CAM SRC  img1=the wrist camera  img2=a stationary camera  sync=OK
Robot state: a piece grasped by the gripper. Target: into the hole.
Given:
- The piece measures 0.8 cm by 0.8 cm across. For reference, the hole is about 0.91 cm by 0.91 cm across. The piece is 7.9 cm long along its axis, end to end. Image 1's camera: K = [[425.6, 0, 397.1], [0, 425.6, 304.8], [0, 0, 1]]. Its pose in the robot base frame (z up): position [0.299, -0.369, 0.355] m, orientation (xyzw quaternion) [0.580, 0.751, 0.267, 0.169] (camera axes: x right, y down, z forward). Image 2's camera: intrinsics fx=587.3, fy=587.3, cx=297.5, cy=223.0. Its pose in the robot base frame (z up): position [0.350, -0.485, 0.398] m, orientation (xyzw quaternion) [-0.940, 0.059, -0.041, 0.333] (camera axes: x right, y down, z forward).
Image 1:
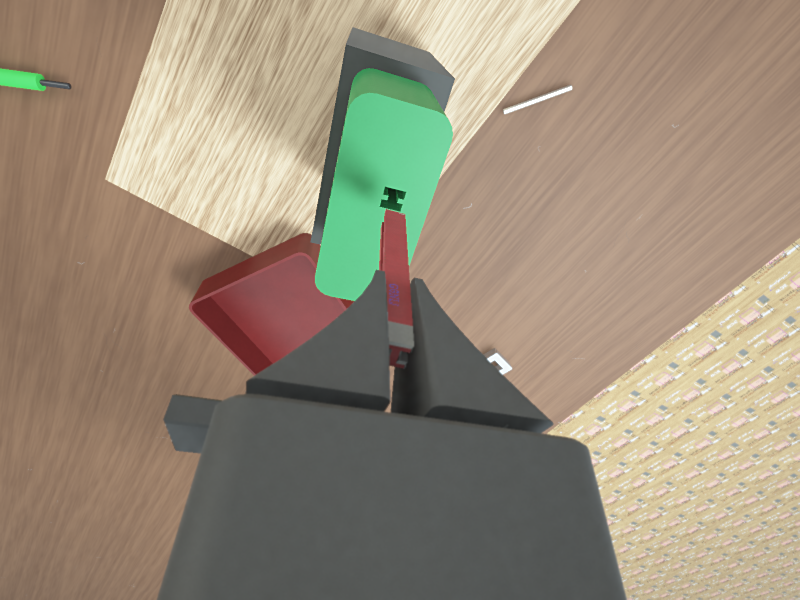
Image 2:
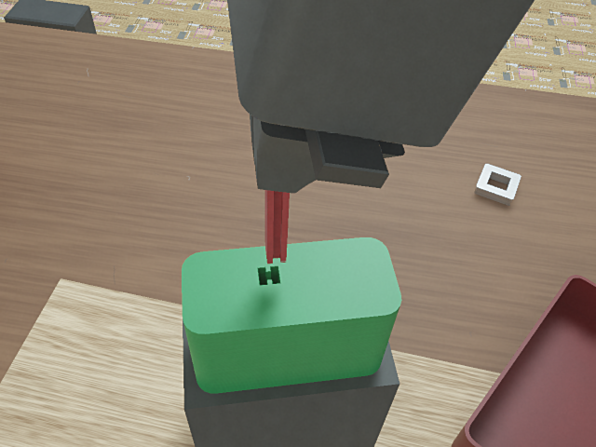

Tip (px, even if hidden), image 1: (392, 220)
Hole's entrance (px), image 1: (392, 199)
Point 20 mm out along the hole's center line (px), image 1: (395, 220)
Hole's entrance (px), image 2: (269, 275)
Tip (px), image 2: (275, 255)
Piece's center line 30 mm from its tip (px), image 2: (276, 212)
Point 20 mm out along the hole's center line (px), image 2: (268, 247)
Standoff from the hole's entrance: 13.8 mm
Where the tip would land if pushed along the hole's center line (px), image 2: (275, 274)
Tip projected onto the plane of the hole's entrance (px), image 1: (391, 205)
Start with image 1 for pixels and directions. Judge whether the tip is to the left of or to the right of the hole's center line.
Left
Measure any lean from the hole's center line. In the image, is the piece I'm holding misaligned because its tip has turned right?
Yes
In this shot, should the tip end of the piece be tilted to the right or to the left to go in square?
It should be tilted to the left.
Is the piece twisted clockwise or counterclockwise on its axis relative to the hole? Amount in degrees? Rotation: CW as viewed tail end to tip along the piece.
0 deg
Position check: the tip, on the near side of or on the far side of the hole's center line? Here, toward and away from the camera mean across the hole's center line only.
Far side
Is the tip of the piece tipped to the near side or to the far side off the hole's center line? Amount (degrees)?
Far side, 1 deg
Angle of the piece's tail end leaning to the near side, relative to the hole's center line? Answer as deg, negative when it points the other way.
1
